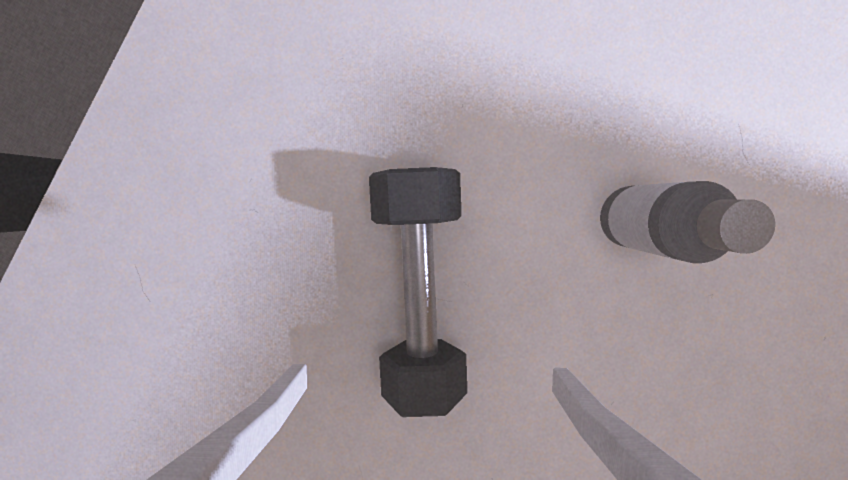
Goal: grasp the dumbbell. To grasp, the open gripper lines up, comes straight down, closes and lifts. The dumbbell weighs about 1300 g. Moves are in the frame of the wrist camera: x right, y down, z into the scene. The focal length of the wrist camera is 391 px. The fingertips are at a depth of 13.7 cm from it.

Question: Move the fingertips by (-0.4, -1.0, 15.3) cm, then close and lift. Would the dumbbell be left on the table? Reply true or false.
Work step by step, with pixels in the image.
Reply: Open fingertips: (362, 291) and (478, 292)
Their height above the table: 3.6 cm
Way in: clear.
The fingers overlap it by 0.5 cm from their tips.
They meet a corner or a slope.
That's too steep for friction to hold.
Answer: true

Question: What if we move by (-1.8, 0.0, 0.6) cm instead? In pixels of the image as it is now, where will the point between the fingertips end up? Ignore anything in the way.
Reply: (378, 372)

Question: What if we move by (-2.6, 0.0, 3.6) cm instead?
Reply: (369, 349)
